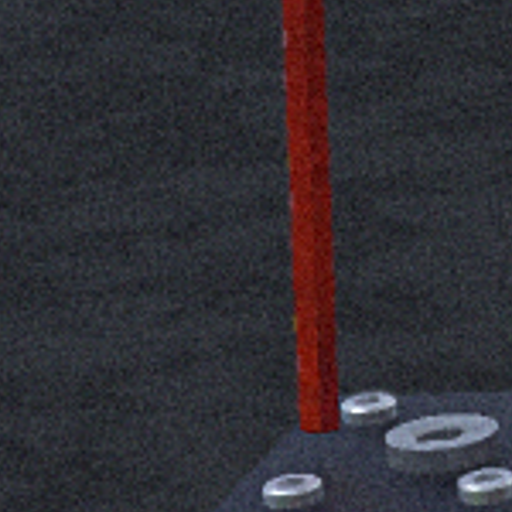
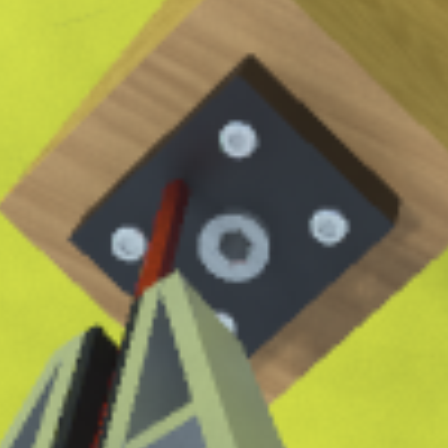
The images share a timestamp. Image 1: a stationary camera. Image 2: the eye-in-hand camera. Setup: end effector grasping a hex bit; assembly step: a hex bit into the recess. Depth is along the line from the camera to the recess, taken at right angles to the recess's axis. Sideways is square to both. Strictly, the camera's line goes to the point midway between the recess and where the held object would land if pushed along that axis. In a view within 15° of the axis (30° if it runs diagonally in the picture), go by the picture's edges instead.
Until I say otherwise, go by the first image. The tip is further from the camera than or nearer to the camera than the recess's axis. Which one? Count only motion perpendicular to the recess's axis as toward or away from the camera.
further

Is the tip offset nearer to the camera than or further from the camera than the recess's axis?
further

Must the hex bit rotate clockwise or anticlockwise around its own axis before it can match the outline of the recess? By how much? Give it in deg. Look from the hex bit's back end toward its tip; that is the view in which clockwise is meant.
Can't tell exactly from this view: probably between 15.0° clockwise and 21.0° anticlockwise. A closer look or another angle would help.

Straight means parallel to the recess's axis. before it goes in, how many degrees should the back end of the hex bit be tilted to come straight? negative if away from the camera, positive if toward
+2.8°

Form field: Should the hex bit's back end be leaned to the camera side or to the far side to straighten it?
The back end should be leaned 2.8° to the camera side.

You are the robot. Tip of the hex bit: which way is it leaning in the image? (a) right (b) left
b

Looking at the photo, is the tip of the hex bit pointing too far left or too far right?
It's pointing too far left.
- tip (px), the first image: (319, 429)
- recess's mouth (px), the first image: (441, 431)
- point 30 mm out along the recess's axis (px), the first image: (387, 25)
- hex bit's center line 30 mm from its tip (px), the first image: (303, 20)
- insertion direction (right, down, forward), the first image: [0.10, 0.90, 0.43]
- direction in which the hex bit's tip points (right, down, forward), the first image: [0.00, 0.93, 0.37]
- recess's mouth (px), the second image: (233, 248)
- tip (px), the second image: (176, 191)
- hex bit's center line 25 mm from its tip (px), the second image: (152, 284)
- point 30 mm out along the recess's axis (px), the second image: (180, 371)
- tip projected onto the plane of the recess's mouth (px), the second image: (177, 190)
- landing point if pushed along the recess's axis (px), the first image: (320, 433)
